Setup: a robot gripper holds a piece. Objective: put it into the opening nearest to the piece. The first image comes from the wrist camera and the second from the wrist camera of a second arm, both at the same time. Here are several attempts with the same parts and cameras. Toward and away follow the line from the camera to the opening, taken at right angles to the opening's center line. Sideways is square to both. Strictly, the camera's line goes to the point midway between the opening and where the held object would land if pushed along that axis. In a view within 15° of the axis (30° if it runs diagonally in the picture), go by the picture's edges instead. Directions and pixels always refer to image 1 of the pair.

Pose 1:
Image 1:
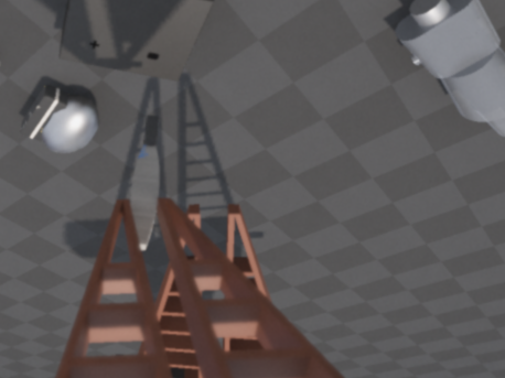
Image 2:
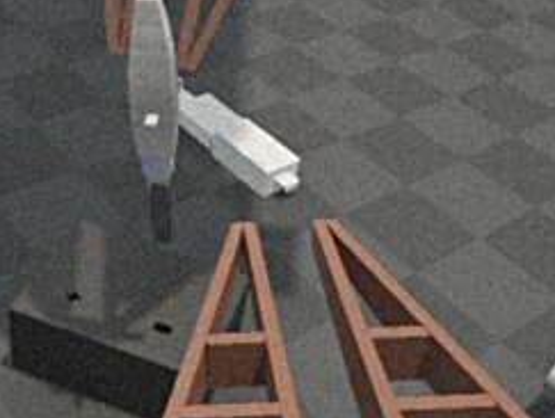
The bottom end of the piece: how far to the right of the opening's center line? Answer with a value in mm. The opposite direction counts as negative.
-2.0
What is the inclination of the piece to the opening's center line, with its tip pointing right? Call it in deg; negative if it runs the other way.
7
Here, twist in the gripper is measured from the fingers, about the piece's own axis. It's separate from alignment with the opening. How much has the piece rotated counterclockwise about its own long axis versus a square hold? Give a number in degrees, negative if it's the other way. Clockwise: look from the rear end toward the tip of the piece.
1
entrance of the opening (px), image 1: (153, 56)

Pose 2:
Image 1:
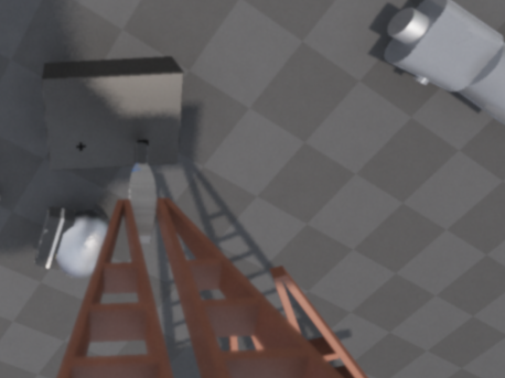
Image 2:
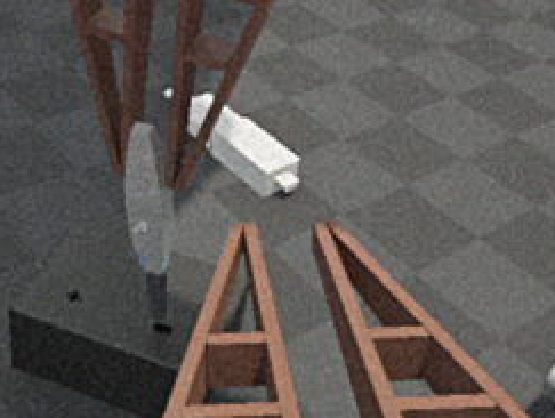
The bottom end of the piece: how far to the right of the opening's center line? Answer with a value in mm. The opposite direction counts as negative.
-0.9
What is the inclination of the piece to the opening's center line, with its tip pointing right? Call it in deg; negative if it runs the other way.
8
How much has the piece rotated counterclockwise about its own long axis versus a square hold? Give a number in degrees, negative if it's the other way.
0
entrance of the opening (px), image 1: (142, 143)

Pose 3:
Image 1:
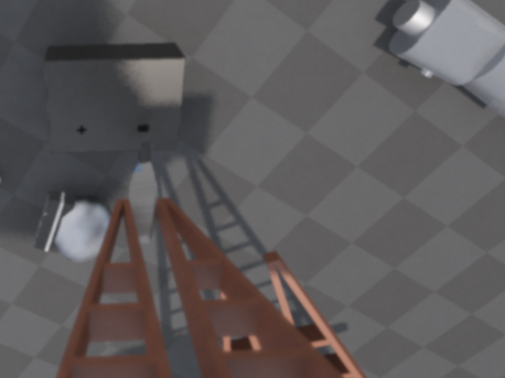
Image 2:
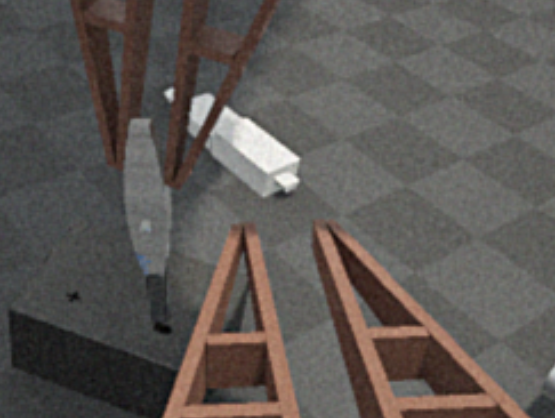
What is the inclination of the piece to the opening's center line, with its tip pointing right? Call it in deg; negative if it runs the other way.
8
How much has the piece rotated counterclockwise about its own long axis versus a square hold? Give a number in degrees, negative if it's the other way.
14
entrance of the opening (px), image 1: (143, 128)

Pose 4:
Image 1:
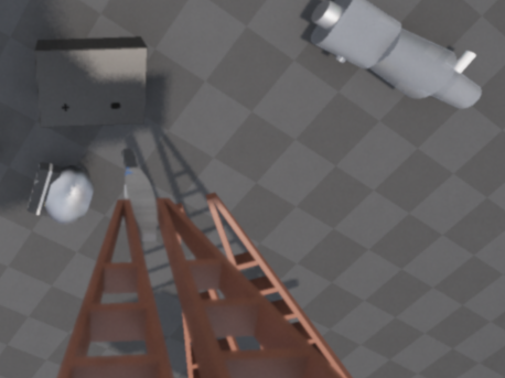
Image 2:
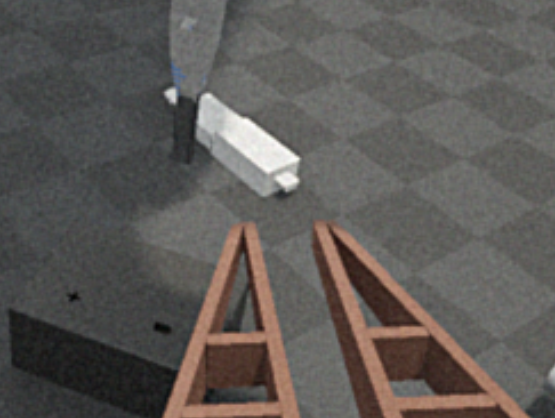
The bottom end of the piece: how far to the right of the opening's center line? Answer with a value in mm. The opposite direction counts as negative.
0.0
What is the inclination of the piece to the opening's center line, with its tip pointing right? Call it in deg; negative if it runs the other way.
0
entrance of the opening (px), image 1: (115, 105)

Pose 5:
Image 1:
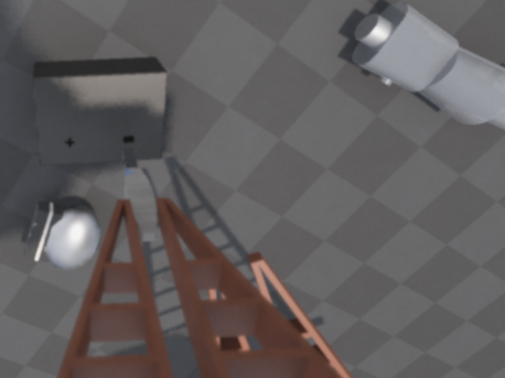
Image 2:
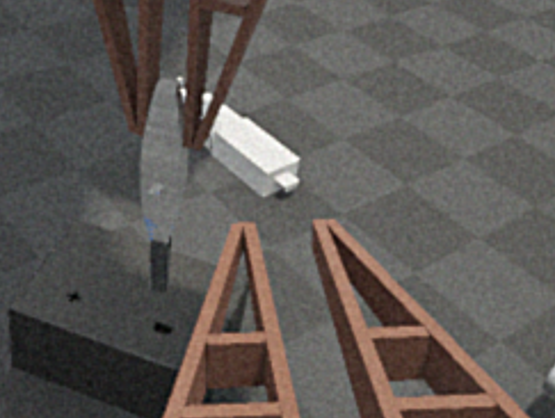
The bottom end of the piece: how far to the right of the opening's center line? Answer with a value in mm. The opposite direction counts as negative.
-1.8
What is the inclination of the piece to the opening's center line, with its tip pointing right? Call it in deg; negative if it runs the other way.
2
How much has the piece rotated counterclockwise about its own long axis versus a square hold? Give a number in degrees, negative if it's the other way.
2
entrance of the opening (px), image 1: (128, 139)
